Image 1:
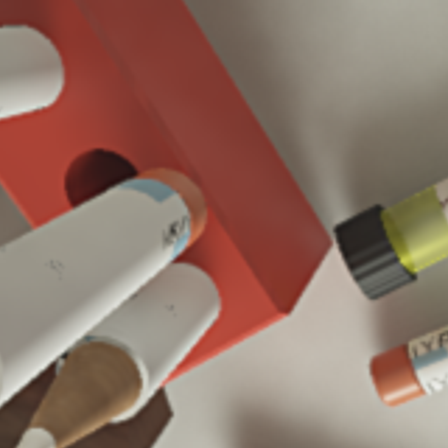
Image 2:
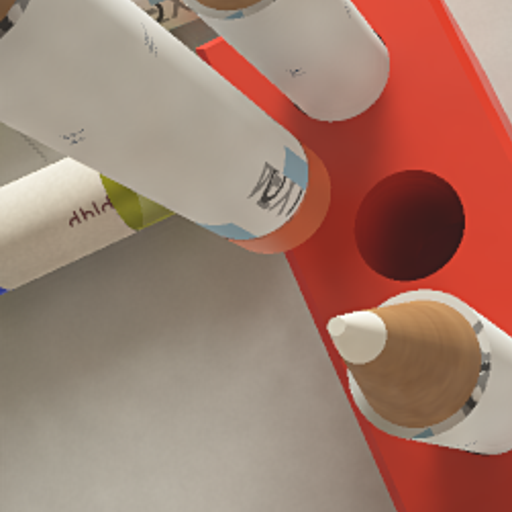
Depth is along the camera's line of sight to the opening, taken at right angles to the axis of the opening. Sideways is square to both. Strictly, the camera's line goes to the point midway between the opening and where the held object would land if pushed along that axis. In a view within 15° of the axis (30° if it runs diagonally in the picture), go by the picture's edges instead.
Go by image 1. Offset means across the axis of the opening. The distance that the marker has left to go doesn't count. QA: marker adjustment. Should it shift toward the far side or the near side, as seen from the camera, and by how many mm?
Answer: Far side, 11.1 mm
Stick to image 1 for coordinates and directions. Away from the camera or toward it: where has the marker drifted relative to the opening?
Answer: Toward it
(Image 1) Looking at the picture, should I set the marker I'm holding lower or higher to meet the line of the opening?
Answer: higher
